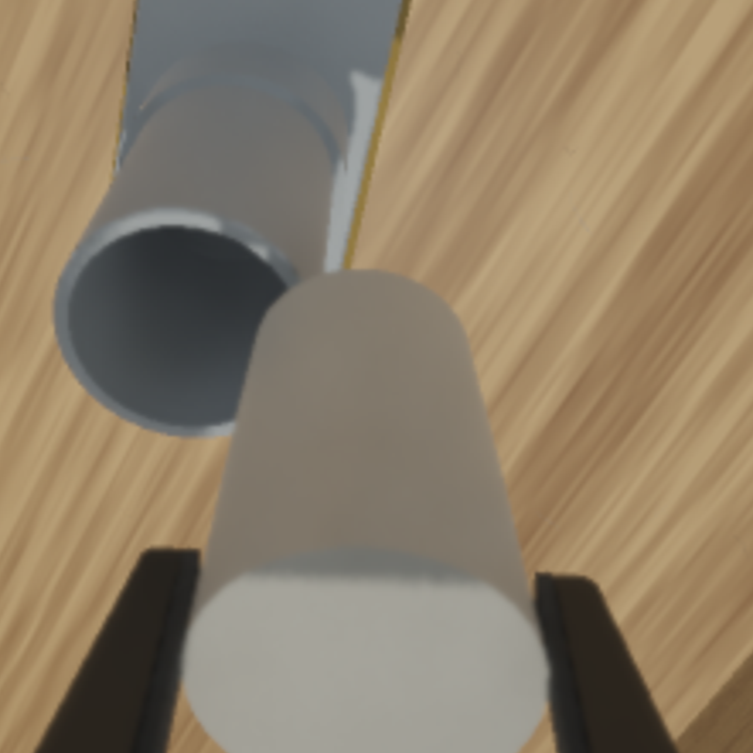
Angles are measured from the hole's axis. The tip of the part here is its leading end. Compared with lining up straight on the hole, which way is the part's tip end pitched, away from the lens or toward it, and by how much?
Toward the lens, 3°

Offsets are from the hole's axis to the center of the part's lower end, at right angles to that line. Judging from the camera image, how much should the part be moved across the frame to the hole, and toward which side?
22.2 mm toward the left

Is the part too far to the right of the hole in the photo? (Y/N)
Y

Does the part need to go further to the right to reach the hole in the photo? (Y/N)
N

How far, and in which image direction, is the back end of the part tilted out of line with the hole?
2° to the right

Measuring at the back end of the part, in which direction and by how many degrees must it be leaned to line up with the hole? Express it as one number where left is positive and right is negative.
+2°
